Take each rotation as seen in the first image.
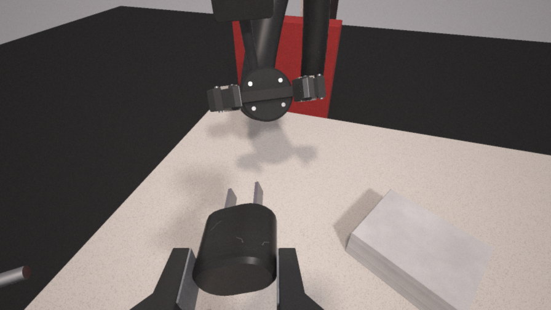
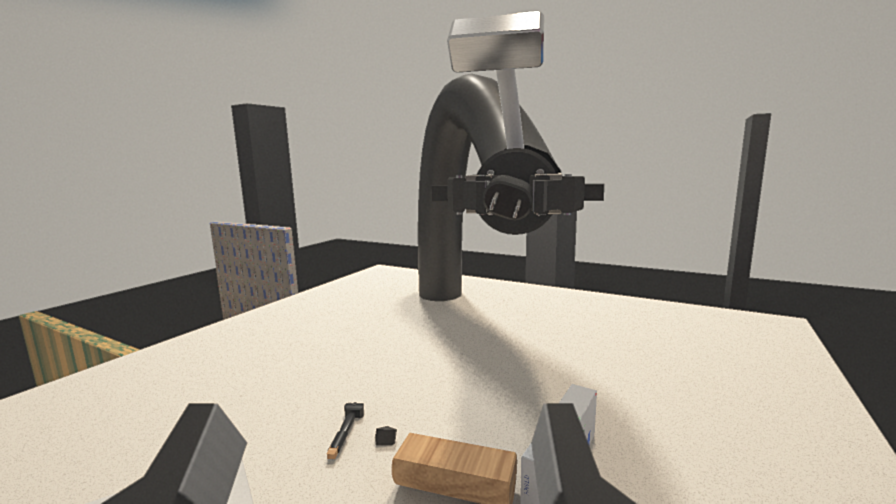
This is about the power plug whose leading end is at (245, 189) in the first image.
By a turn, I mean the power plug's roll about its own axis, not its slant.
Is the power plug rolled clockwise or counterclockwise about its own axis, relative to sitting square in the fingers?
Counterclockwise

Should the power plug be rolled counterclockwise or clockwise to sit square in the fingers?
Clockwise
